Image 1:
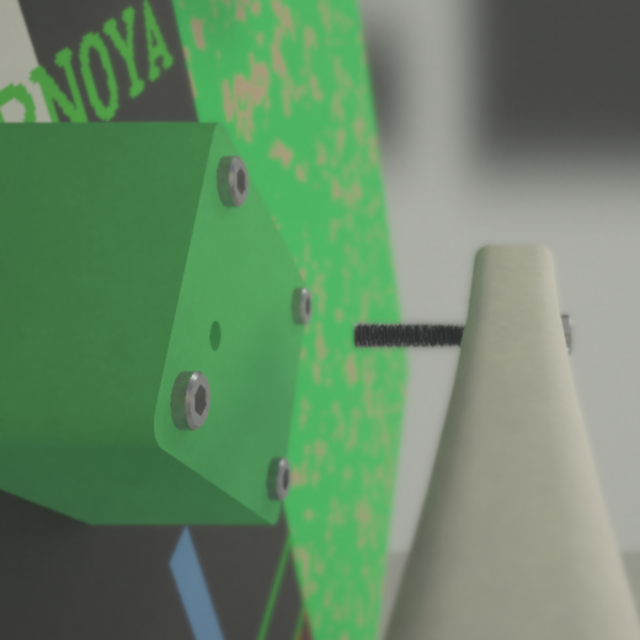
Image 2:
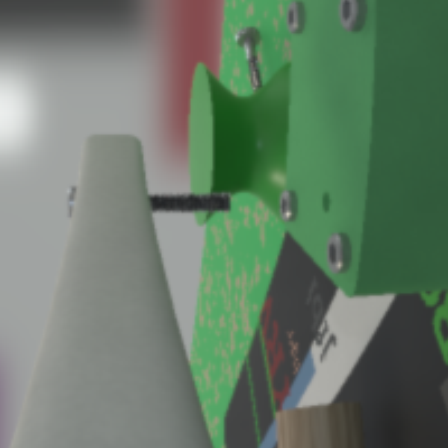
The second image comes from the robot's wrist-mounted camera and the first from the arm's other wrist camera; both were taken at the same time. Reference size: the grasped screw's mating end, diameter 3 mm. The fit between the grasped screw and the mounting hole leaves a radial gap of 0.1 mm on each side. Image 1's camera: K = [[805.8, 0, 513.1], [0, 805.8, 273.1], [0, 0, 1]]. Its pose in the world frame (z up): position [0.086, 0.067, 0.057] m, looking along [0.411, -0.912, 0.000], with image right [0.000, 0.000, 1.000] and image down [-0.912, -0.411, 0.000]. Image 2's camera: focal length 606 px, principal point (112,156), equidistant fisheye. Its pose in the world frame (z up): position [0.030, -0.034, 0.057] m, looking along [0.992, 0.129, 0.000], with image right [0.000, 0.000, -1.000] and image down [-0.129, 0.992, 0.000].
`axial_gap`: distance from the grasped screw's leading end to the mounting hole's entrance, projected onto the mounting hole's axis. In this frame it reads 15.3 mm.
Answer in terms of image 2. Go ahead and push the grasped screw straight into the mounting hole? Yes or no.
Yes. It's lined up and straight, so guide it straight in.
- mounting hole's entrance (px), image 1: (215,336)
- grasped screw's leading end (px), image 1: (355,335)
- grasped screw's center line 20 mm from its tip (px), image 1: (537,335)
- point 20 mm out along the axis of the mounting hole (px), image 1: (398,336)
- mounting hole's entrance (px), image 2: (326,201)
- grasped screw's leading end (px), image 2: (229,202)
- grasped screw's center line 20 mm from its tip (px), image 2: (93,203)
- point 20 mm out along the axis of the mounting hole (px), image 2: (197,203)
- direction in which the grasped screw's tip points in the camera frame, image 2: [1.00, 0.00, 0.00]
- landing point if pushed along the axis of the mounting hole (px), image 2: (326,201)
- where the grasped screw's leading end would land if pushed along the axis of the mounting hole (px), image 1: (215,335)
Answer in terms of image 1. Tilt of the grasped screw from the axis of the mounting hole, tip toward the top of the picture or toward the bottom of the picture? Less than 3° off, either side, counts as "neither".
neither
